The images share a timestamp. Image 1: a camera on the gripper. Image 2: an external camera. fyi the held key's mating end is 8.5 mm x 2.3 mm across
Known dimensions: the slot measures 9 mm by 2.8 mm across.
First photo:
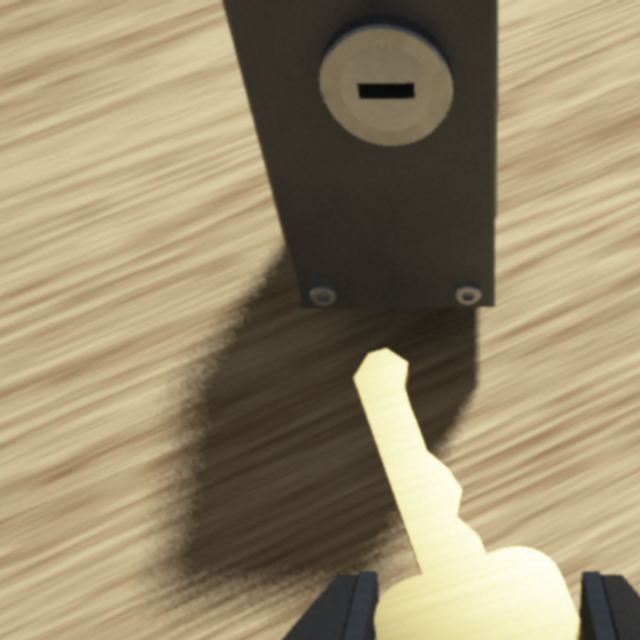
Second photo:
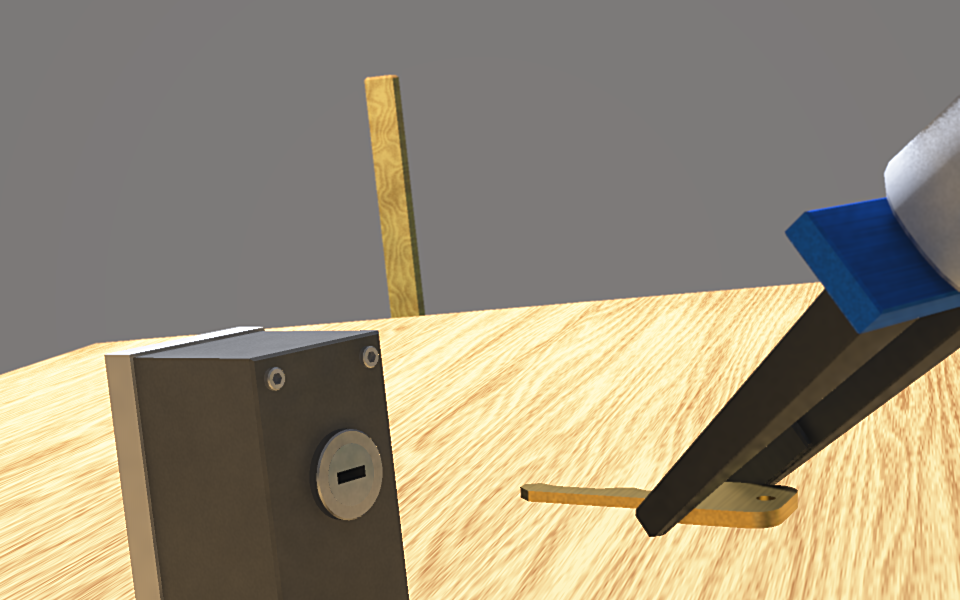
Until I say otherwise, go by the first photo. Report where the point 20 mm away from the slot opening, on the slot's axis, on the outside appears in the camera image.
x=381, y=182

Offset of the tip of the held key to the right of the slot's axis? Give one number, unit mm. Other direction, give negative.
+1.0

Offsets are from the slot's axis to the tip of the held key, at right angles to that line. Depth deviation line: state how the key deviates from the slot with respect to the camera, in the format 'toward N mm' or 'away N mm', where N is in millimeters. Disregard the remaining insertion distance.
away 1.1 mm

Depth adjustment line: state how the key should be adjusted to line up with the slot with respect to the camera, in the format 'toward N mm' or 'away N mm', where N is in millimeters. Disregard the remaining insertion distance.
toward 1.1 mm

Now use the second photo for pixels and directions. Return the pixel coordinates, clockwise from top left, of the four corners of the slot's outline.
x=336, y=472, x=364, y=464, x=365, y=476, x=337, y=484

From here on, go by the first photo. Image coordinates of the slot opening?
x=386, y=90

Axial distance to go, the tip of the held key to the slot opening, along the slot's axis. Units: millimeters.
51.5 mm

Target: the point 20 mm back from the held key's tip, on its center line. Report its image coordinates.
x=422, y=479

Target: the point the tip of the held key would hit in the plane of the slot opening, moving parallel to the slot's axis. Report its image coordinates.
x=392, y=97

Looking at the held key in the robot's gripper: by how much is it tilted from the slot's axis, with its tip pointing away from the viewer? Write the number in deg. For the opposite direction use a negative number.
-2.0

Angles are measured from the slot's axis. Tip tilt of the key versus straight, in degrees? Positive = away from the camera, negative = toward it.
-2.0°

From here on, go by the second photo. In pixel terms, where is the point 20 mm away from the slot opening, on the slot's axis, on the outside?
x=413, y=478

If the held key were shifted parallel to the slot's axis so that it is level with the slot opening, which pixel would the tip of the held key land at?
x=354, y=479

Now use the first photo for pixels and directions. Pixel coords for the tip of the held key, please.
x=378, y=356

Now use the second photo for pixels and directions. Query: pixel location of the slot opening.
x=351, y=474

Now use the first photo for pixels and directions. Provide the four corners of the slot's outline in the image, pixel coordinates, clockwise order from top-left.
x=356, y=83, x=414, y=82, x=415, y=98, x=359, y=99

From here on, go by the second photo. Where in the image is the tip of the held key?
x=522, y=490
